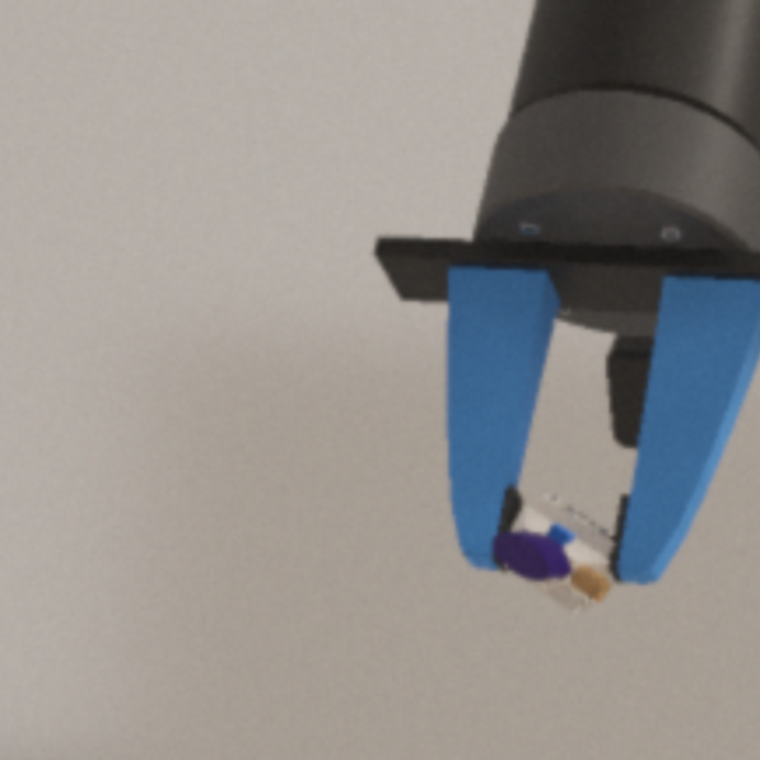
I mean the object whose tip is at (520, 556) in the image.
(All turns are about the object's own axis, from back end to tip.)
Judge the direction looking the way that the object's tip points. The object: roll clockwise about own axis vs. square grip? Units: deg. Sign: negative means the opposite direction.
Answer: -27.0

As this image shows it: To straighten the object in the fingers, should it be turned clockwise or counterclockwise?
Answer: counterclockwise
